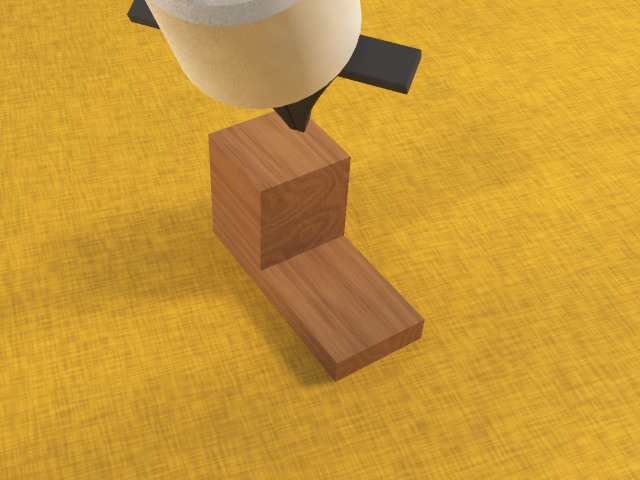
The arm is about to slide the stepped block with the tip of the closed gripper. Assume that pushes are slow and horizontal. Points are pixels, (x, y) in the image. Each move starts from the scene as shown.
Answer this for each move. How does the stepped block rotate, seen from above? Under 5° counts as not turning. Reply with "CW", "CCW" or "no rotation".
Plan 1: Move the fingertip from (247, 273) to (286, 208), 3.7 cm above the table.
CW
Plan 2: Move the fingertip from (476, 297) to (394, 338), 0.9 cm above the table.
CW
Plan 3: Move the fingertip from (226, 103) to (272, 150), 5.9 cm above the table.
no rotation
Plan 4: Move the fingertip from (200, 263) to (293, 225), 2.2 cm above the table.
no rotation
